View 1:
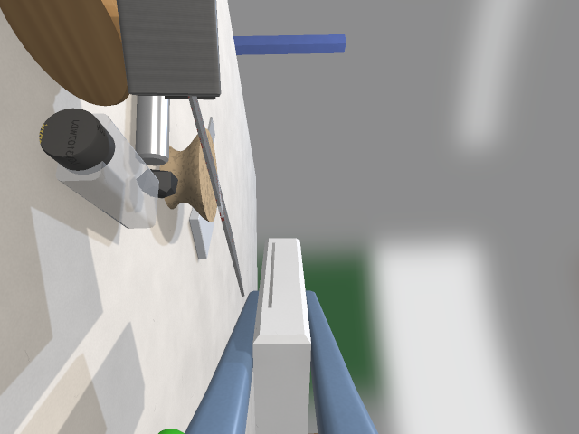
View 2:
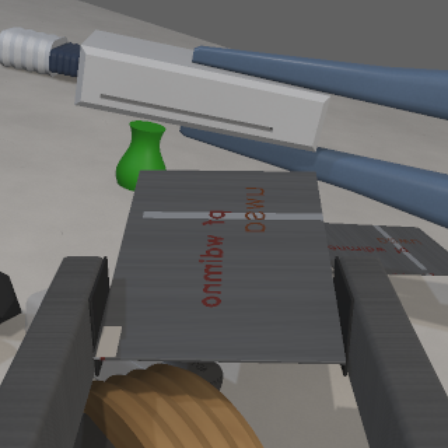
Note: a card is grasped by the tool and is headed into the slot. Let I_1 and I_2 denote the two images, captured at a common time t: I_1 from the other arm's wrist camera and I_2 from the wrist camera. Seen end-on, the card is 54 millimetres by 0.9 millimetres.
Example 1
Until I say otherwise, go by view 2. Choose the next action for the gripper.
Swing the card's tail end 4 deg right and 11 deg up in the image, pivoting on its tip. Turn it 12 deg clockwise, as seen from its tail end. Move the card 11.9 mm left and 15.3 mm up in the image. Then guide it straight in.

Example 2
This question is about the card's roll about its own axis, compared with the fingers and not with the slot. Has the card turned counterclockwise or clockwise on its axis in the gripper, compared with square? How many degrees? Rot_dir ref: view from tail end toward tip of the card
0 deg
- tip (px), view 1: (236, 260)
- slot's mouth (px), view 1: (272, 269)
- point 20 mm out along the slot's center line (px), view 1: (271, 225)
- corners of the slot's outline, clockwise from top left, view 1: (272, 243), (275, 243), (271, 306), (267, 306)
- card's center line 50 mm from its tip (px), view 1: (200, 123)
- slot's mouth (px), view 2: (187, 113)
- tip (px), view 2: (227, 171)
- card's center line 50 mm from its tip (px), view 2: (223, 264)
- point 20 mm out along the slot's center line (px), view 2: (187, 128)
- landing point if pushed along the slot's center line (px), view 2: (225, 161)
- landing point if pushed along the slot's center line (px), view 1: (238, 288)

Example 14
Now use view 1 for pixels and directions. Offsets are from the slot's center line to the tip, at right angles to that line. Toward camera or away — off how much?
13.6 mm toward the camera.

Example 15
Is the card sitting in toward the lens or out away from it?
in
